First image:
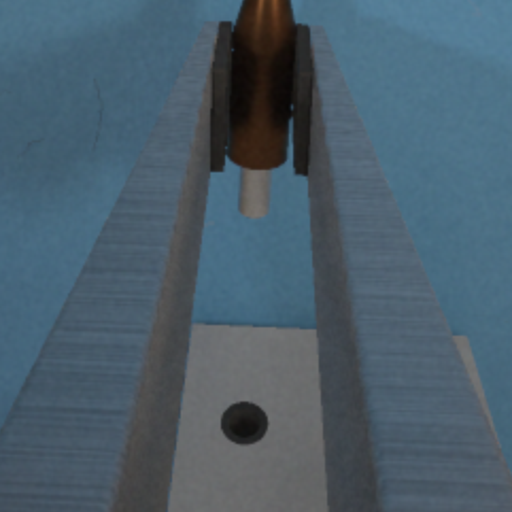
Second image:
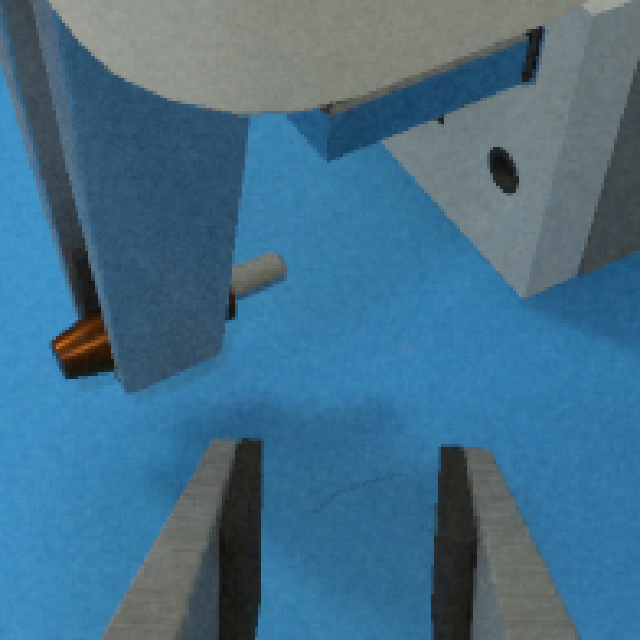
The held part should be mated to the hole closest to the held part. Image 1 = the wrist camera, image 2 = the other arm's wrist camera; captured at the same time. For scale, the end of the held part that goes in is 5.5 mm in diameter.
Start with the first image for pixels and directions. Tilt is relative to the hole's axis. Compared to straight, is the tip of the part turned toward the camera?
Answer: Yes
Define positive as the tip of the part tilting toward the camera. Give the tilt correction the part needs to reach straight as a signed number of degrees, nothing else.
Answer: -4
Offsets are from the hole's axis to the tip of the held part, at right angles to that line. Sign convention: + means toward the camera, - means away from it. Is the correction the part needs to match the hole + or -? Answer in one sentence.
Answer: The correction is +.
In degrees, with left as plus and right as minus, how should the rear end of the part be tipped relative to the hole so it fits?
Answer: +2°
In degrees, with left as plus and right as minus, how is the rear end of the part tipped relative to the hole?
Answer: -2°
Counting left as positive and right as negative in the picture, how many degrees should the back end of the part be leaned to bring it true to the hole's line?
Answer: 2°
